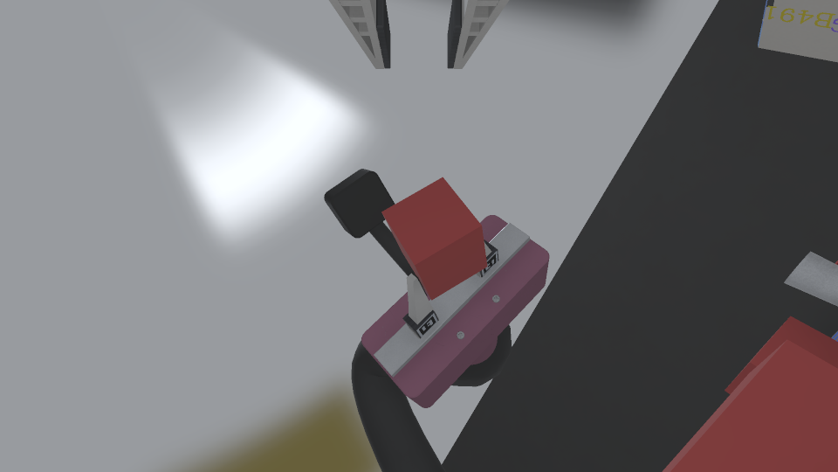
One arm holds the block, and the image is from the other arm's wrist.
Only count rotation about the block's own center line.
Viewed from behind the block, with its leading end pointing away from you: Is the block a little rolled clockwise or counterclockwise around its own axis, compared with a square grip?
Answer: counterclockwise
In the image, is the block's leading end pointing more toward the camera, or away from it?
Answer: toward
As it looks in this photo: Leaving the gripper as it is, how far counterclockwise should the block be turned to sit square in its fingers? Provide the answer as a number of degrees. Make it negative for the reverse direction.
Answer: 14
